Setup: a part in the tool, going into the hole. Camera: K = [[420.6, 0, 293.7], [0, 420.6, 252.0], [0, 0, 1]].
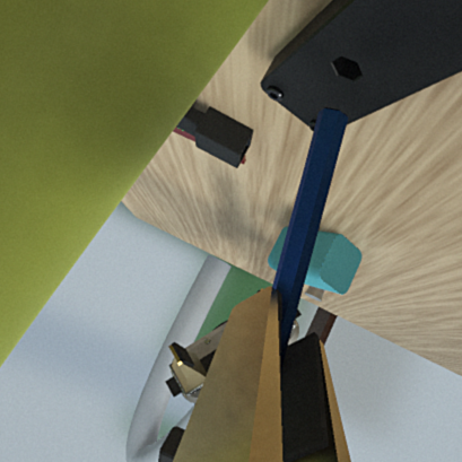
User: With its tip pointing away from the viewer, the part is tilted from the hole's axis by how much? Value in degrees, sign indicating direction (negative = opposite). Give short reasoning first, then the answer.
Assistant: If it were straight, the part would be seen about 59° from end-on
It's seen about 71° from end-on
Its rear end leans 71 - 59 = 12° away from the viewer, so its tip points toward the viewer
Final answer: -12
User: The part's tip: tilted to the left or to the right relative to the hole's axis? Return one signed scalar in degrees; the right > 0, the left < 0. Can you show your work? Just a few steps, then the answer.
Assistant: Tip at (334, 112)
50 mm back along its center line: (285, 294)
If it were straight, that would be at (249, 280)
The difference has a component of 40.6 px to the right
At about 3.94 px/mm, that's 40.6 / 3.94 = 10.3 mm
Its rear end leans asin(10.3 / 50) = 12° that way, so its tip points to the left
Final answer: -12
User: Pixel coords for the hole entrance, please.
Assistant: (346, 69)
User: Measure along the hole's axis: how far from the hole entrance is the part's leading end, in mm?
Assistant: 12.7 mm
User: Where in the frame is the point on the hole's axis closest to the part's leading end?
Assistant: (327, 107)
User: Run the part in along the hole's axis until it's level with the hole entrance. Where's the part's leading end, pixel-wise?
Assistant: (353, 75)
